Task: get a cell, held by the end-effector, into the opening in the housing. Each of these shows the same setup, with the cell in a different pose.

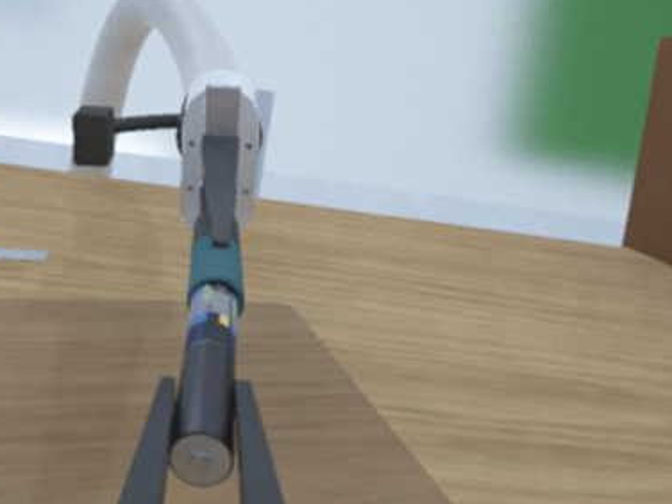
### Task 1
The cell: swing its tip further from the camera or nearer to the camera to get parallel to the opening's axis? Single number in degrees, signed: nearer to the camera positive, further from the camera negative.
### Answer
0.0

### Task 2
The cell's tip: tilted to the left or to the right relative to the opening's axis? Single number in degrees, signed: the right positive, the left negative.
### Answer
2.9

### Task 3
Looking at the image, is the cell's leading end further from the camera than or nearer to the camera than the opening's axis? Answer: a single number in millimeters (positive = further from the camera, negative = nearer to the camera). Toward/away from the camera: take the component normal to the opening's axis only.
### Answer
-5

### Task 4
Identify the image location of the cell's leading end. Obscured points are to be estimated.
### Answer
[214, 304]

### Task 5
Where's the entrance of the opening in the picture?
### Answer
[215, 303]

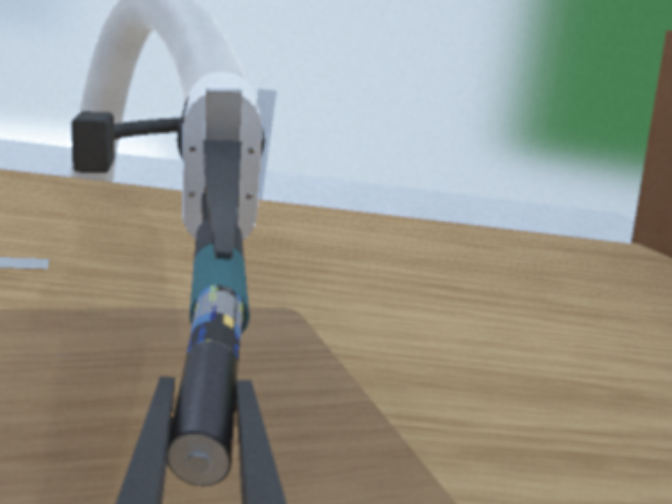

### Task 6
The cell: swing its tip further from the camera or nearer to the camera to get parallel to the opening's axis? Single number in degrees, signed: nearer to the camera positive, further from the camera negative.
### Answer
0.2

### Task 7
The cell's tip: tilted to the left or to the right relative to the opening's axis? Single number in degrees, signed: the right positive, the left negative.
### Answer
5.5

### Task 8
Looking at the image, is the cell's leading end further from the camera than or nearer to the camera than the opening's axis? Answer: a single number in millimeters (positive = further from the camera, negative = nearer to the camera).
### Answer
-6

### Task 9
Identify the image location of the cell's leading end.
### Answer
[219, 305]

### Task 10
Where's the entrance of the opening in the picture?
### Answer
[219, 316]

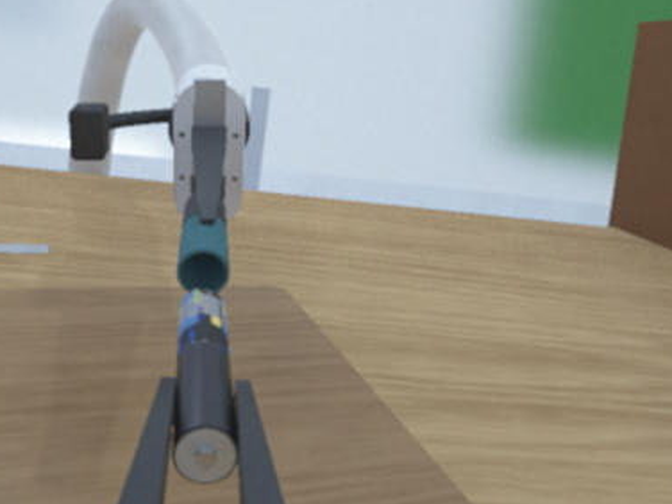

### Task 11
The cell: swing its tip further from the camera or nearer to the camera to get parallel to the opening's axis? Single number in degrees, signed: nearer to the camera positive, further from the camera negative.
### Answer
3.3

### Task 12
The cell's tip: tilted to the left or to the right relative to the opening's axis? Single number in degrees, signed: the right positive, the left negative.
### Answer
-1.7

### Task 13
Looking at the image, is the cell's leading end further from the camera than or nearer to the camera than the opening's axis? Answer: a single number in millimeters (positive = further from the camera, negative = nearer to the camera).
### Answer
-3

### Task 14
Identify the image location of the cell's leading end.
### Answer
[202, 309]

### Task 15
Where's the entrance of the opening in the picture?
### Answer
[203, 273]

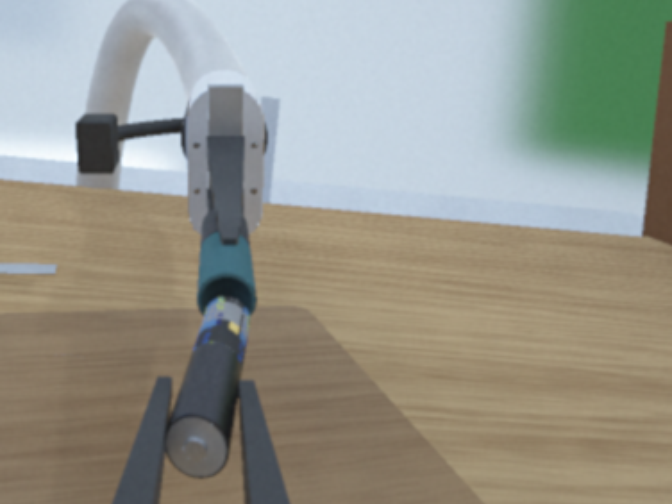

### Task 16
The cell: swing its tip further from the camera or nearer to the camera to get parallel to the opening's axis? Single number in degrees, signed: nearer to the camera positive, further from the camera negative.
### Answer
7.5

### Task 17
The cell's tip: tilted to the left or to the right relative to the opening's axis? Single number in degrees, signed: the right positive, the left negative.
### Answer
8.6

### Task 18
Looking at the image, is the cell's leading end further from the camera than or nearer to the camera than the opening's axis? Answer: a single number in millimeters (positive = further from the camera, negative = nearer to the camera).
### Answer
5

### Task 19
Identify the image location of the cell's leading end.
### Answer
[227, 318]

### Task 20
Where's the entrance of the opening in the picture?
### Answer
[226, 300]

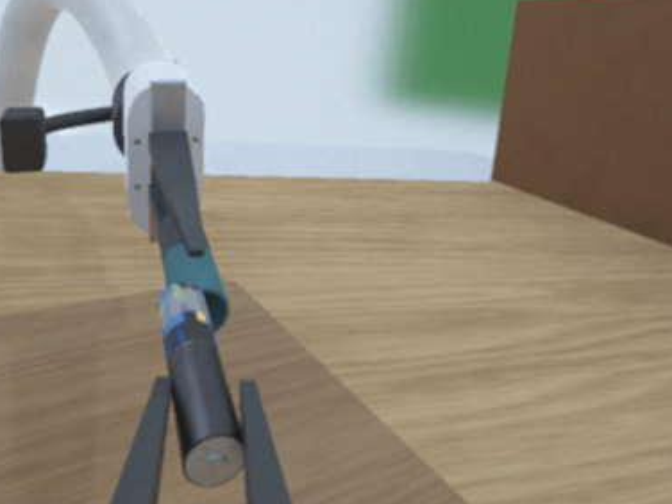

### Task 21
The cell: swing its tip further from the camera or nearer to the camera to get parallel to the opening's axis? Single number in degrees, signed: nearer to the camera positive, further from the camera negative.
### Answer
1.4

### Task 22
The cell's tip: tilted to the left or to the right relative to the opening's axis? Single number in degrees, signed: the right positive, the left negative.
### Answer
-0.4

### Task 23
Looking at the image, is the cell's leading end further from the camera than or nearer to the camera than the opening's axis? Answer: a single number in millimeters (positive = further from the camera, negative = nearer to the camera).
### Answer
-13

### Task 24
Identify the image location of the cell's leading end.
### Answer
[180, 301]

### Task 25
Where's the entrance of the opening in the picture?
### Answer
[201, 314]
